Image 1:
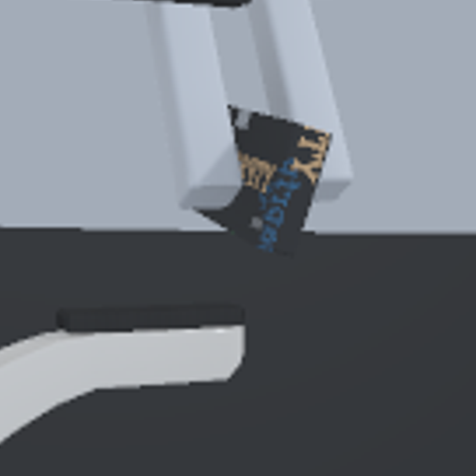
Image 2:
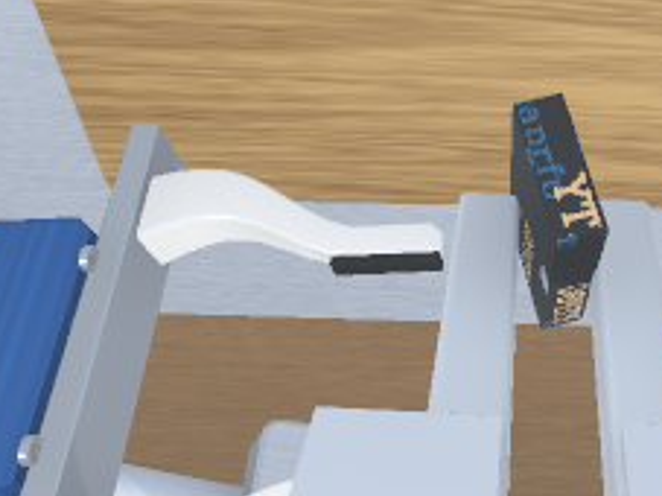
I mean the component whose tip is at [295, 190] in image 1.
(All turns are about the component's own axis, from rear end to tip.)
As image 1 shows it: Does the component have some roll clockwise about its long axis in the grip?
Yes

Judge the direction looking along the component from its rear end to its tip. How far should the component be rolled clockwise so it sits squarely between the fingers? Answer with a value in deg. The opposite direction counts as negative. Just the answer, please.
18

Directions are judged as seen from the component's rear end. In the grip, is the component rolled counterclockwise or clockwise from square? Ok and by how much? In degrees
Counterclockwise, 18°

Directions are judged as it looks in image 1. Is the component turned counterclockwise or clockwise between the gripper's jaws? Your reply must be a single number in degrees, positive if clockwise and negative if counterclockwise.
18
